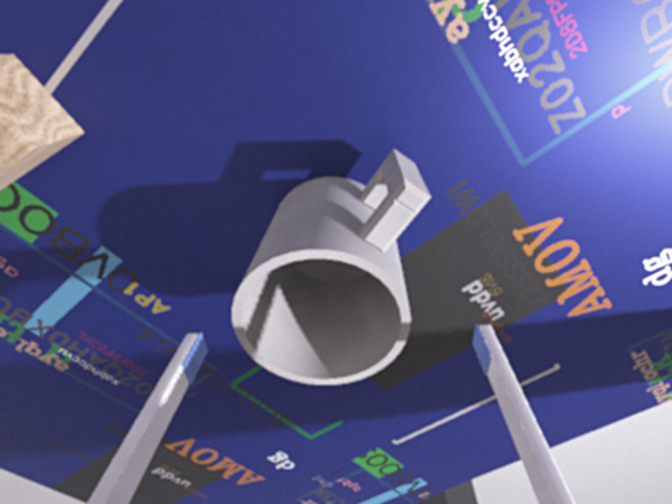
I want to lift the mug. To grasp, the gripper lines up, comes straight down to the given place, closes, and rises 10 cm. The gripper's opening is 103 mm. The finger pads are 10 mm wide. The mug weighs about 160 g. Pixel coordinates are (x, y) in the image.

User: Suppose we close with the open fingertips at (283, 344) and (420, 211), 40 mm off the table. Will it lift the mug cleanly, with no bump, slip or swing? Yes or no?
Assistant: Yes
